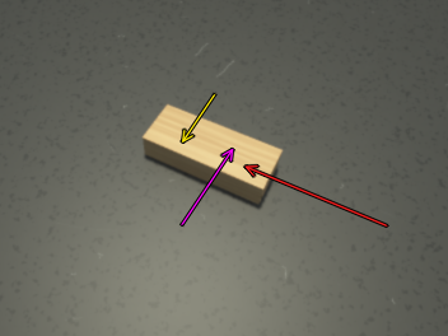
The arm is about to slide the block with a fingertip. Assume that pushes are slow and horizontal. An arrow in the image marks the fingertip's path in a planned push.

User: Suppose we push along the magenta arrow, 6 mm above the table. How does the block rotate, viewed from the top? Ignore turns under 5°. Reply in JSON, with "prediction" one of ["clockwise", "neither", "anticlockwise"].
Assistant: {"prediction": "anticlockwise"}
